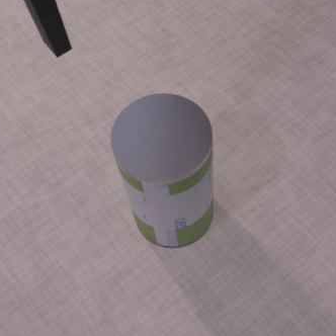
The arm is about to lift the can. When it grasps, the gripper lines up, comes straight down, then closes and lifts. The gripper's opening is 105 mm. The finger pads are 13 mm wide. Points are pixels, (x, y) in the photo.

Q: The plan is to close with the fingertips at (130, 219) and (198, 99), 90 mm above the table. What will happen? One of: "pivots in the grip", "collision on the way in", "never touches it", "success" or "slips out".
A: success
